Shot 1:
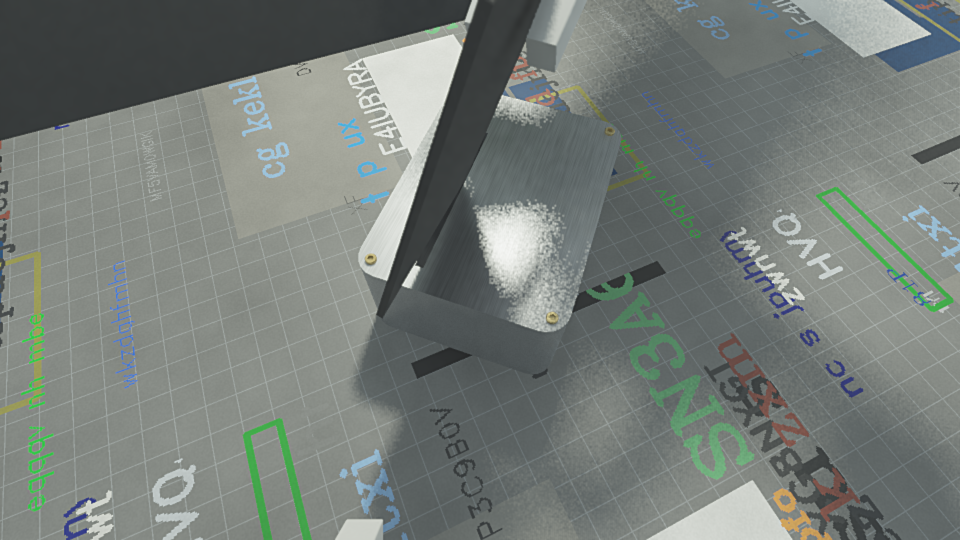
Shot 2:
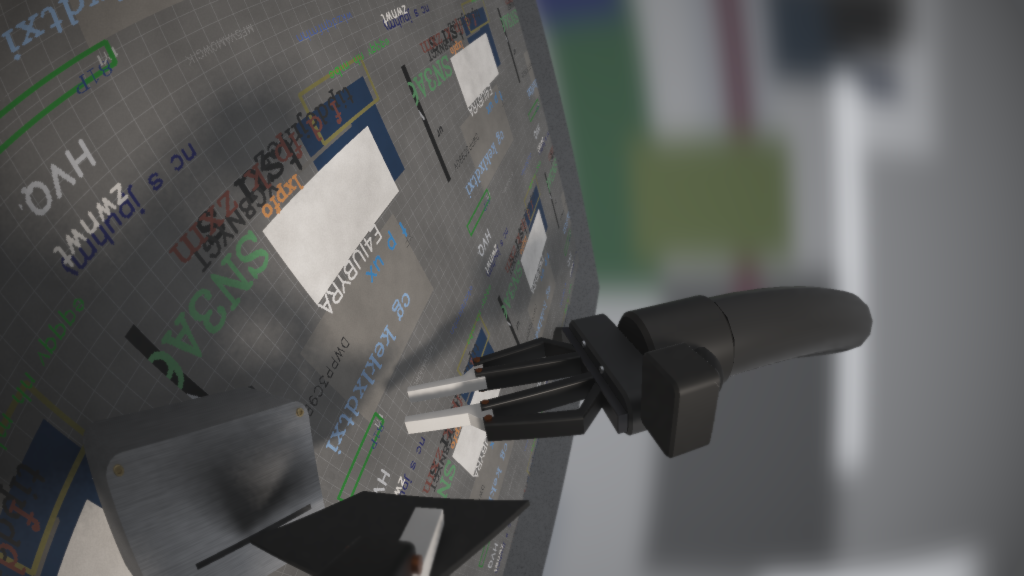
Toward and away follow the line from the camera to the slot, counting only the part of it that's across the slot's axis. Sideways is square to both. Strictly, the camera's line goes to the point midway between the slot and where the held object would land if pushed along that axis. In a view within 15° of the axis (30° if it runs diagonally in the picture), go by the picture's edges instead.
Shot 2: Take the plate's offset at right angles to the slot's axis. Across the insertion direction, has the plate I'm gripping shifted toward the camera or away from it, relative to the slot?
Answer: It has shifted away from the camera.
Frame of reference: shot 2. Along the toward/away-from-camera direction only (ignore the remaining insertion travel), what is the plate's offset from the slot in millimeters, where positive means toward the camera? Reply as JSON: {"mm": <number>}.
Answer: {"mm": -17}
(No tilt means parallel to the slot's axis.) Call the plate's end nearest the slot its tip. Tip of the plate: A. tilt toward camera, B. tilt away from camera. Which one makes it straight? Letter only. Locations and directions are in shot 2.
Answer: A
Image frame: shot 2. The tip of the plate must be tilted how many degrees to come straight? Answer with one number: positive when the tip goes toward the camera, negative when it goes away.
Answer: +17.1°
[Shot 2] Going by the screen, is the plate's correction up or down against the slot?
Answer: The correction is down on the screen.
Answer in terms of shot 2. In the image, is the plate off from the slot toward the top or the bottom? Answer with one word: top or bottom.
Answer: top
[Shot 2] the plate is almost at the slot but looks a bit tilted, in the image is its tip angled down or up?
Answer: its tip is angled down.
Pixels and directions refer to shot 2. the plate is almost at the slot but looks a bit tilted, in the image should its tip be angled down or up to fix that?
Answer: its tip should be angled up.
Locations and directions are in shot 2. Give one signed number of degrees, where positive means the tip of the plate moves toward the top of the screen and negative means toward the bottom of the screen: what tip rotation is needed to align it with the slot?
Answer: 4.0
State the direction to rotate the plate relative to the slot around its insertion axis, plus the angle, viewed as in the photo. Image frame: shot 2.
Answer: counterclockwise, 2.2°
